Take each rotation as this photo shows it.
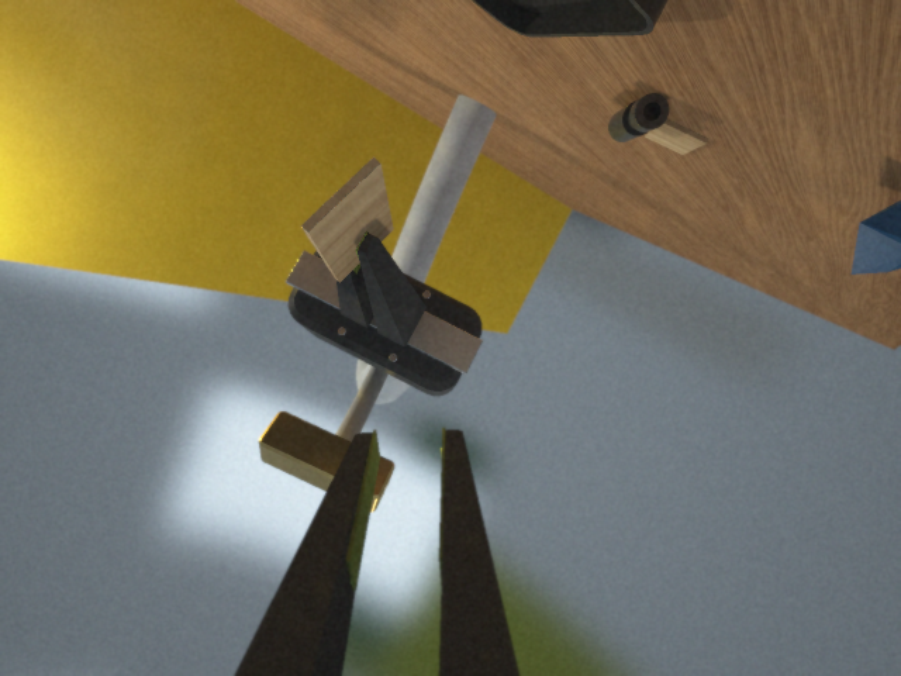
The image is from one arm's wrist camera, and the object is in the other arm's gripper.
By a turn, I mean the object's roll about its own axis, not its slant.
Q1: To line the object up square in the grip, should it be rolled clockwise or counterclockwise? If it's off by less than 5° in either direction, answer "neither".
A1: Counterclockwise
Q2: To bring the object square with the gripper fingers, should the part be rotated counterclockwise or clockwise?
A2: Counterclockwise
